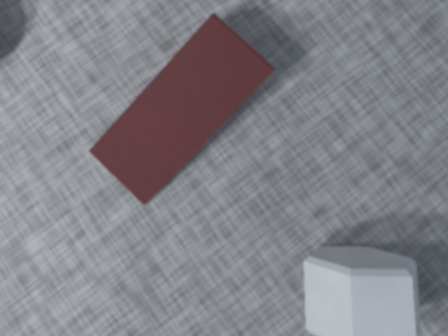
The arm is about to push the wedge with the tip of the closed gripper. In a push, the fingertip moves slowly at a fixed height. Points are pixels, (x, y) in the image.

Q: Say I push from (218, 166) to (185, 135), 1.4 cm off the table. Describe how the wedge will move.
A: It slides, and turns clockwise by about 15° (seen from above).
